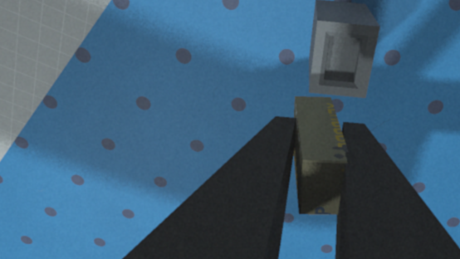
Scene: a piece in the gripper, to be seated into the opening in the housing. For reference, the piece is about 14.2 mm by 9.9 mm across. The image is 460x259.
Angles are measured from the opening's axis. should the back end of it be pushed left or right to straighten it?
left
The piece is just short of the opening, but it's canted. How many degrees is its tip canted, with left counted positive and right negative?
+4°
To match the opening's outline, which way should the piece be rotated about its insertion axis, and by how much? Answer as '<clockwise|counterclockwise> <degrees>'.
clockwise 2
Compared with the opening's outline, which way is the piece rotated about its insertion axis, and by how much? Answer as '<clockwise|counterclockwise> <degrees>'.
counterclockwise 2
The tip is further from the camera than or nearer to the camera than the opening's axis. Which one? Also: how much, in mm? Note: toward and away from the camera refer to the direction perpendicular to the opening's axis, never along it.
6.8 mm further
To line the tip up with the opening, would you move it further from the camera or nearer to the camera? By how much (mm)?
6.8 mm nearer
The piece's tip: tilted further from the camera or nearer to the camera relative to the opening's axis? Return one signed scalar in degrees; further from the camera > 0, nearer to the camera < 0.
-1
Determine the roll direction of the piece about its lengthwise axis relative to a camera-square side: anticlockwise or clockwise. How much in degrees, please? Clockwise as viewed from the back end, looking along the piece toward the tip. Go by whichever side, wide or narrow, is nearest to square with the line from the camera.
14 deg clockwise
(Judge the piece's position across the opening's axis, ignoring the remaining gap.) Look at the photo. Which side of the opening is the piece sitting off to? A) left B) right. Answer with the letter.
A
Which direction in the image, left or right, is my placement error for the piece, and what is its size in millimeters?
Left, 11.5 mm
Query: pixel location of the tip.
(310, 119)
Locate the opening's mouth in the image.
(342, 61)
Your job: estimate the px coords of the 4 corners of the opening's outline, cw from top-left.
(329, 36), (362, 39), (354, 84), (323, 81)
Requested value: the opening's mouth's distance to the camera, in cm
13.4 cm
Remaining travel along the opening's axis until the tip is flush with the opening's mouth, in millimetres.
26.5 mm
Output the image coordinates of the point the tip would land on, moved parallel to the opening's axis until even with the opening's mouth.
(310, 85)
